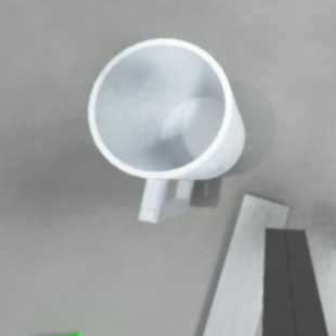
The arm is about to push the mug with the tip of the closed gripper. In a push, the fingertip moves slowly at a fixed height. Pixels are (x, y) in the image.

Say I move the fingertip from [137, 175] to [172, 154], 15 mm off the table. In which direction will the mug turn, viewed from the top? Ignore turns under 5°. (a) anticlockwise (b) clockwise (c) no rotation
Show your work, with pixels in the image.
In the image, it goes mostly right.
The center of mass is at [188, 134]. Projected to the push's height, it's at [196, 139].
The push's line passes through the center of mass.
Pushing right, through the center of mass, slides it with almost no turn.
Answer: c
